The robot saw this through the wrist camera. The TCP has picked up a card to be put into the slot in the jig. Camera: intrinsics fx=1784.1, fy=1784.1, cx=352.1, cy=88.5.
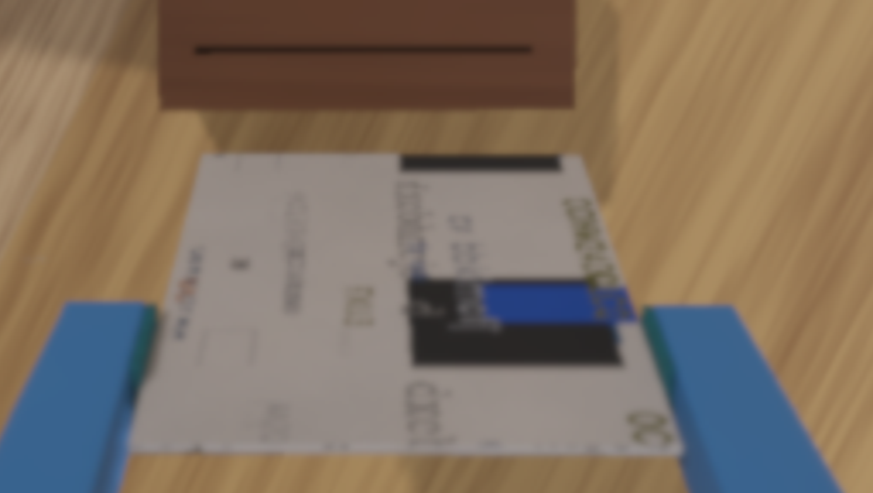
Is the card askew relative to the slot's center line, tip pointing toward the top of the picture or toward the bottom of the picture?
up
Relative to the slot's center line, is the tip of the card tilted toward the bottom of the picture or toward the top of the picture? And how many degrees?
10° up
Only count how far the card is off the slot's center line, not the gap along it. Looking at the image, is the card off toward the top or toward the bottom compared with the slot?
It's off toward the bottom of the image.
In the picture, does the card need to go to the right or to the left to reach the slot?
It needs to go to the left.
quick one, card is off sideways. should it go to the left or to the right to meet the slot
to the left
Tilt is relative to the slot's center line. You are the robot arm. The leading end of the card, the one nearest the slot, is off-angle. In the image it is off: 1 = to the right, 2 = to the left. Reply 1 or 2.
1
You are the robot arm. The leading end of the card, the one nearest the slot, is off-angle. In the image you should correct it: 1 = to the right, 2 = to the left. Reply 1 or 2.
2
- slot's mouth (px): (364, 49)
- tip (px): (391, 156)
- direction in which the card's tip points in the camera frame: [0.01, -0.30, 0.95]
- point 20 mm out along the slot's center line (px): (371, 63)
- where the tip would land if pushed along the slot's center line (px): (378, 124)
